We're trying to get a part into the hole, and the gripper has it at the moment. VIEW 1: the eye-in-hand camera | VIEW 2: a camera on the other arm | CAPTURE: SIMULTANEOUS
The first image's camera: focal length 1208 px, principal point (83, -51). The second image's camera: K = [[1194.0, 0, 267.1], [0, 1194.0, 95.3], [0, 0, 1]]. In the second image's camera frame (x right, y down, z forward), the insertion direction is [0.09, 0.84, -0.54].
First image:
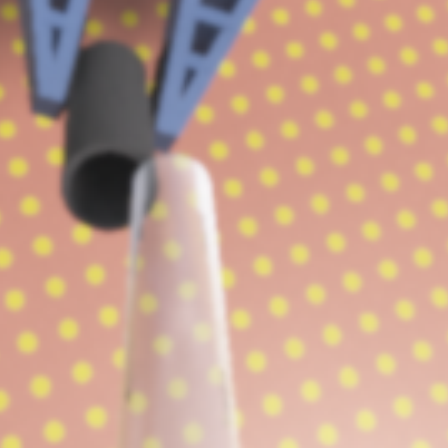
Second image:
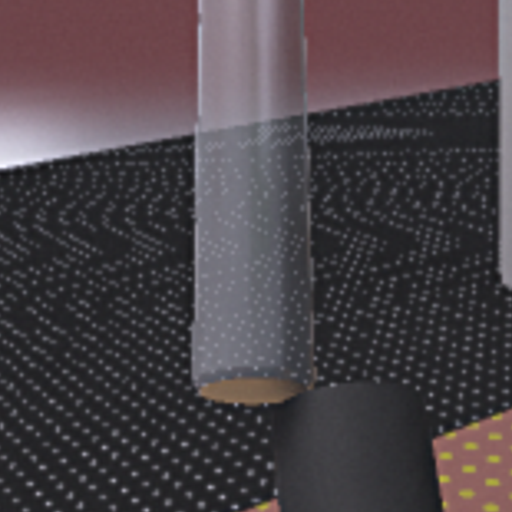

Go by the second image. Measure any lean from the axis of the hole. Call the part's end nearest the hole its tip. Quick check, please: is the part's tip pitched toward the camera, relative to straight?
No
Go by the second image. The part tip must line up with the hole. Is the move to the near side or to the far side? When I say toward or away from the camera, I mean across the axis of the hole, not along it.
Far side
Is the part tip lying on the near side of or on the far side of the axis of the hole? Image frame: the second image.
Near side
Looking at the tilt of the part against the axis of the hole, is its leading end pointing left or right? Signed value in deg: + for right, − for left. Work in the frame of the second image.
-4.9
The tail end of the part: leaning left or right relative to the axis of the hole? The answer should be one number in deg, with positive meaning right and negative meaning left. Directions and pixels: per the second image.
4.9
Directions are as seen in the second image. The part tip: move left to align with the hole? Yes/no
No
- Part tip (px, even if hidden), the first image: (171, 187)
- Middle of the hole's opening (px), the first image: (109, 187)
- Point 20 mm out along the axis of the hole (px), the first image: (110, 250)
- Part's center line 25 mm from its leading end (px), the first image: (173, 251)
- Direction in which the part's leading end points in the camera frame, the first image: [0.06, -0.17, 0.98]
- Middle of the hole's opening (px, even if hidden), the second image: (347, 408)
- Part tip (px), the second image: (254, 391)
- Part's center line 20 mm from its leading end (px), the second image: (252, 209)
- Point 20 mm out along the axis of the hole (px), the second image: (325, 236)
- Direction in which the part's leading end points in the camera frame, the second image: [0.01, 0.89, -0.46]
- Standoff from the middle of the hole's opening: 1.6 mm
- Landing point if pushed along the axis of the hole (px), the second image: (255, 406)
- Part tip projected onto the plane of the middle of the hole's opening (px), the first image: (171, 183)
